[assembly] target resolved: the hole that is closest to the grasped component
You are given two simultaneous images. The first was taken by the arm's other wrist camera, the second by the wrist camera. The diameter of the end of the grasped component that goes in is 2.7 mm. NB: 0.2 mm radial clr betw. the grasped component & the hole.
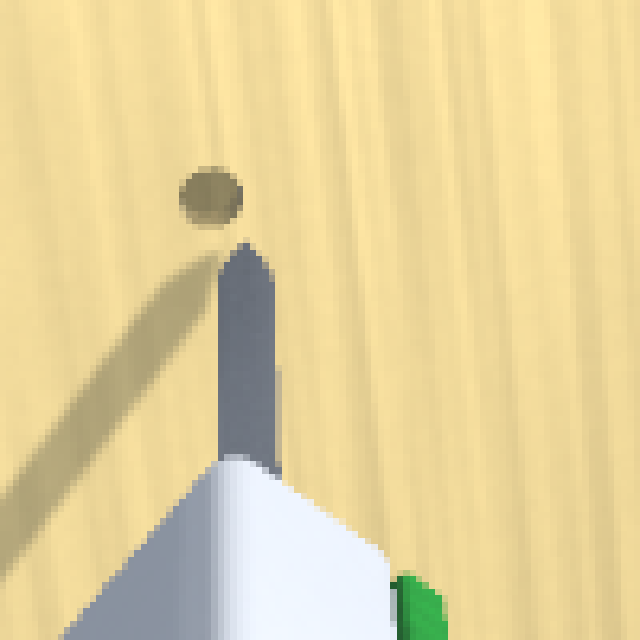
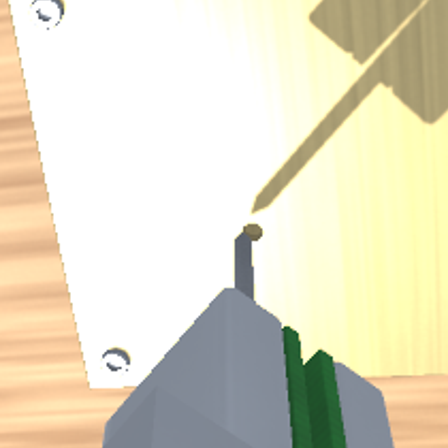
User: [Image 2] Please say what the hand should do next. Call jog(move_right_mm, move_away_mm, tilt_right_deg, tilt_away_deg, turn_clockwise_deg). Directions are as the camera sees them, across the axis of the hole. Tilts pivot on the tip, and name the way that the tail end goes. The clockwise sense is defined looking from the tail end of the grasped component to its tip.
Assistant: jog(1.5, 1.1, -5, 6, 0)

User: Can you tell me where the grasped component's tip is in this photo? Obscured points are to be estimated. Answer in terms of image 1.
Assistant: (244, 244)

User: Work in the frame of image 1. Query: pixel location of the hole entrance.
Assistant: (211, 198)

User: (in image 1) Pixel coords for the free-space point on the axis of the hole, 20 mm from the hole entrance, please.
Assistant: (258, 350)

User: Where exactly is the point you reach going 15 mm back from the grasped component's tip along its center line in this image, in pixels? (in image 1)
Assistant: (247, 388)

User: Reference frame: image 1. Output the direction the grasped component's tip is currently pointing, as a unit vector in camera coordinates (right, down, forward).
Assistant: [-0.01, -0.62, 0.79]

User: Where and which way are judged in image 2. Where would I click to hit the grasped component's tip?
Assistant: (242, 232)

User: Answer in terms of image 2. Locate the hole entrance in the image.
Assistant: (252, 232)

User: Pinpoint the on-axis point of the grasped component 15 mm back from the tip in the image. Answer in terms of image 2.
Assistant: (243, 274)

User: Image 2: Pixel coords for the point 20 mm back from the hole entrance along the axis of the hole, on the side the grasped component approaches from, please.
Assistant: (240, 300)

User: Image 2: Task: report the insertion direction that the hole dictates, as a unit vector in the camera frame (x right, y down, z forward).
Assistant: [0.10, -0.63, 0.77]

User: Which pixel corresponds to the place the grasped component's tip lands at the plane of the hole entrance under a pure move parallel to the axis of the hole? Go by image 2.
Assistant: (243, 223)

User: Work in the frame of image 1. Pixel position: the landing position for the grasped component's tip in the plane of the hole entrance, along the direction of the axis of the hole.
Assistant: (237, 223)
